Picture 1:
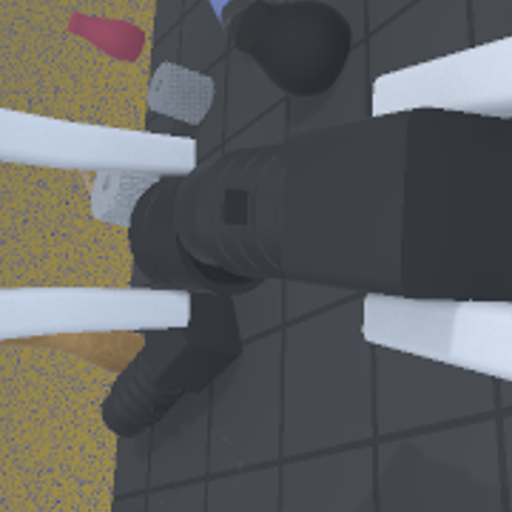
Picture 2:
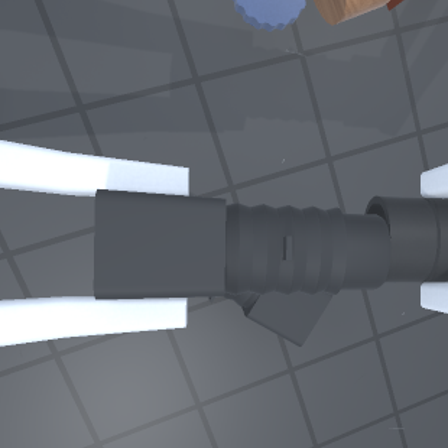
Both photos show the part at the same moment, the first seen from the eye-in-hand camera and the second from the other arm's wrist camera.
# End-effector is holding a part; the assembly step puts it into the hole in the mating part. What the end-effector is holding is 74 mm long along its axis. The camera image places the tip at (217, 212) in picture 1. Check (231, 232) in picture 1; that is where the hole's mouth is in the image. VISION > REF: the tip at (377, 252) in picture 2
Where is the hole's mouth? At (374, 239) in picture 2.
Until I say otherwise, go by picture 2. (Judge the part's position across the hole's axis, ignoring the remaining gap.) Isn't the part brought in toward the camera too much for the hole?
Yes
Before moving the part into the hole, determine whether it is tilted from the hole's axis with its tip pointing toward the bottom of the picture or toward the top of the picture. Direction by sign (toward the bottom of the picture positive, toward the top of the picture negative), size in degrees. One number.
1
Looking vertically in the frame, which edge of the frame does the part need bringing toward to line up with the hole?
The top edge
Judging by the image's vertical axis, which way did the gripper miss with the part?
Down
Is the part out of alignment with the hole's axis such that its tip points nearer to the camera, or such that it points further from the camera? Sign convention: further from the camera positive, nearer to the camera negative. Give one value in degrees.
0
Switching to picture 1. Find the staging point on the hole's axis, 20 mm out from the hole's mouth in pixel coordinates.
(285, 231)
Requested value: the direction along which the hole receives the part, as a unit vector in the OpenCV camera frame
[-0.47, 0.00, 0.88]
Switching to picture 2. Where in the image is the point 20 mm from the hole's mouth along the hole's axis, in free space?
(310, 238)
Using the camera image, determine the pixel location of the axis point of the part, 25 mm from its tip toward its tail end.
(294, 250)
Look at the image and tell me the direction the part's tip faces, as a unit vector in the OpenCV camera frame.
[0.97, 0.02, 0.26]
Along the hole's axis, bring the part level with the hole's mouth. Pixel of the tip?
(378, 252)
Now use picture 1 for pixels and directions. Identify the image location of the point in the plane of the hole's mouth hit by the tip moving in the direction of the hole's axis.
(217, 212)
